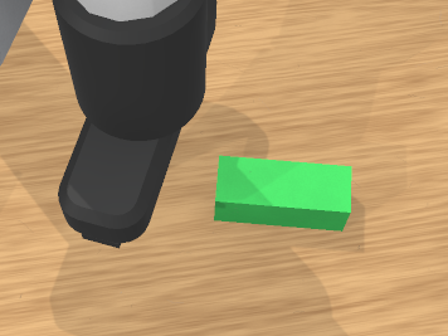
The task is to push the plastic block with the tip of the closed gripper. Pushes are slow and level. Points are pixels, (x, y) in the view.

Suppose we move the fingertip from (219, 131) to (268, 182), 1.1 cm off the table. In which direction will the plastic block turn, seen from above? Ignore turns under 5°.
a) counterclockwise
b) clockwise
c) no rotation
a
